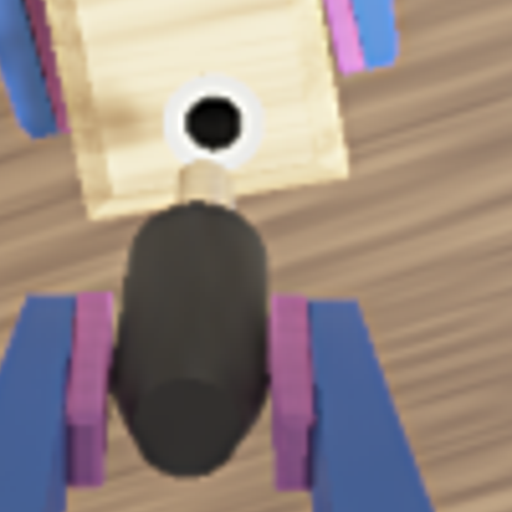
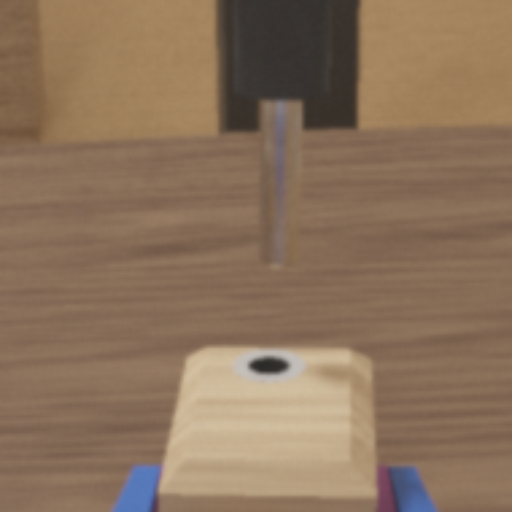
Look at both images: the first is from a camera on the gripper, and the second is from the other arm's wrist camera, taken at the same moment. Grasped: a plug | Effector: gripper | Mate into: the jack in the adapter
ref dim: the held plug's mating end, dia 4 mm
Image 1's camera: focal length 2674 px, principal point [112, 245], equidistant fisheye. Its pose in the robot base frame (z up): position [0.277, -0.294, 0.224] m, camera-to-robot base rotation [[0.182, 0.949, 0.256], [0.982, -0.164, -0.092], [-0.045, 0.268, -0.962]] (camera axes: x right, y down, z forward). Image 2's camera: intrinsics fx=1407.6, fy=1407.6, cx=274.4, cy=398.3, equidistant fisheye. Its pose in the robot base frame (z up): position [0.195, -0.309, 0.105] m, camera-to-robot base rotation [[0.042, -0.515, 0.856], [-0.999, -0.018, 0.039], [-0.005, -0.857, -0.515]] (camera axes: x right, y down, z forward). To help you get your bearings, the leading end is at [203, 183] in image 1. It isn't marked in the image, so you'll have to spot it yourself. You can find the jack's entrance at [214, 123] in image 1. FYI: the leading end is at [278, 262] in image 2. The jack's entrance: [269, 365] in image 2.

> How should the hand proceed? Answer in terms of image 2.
Move the plug 1.0 mm left and 1.0 mm toward the camera. Then slide it straight in.
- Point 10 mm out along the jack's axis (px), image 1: [214, 163]
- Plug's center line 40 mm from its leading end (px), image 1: [188, 398]
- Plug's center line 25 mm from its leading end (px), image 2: [282, 17]
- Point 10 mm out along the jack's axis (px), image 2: [268, 275]
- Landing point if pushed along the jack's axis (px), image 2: [278, 361]
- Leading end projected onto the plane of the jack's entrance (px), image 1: [203, 139]
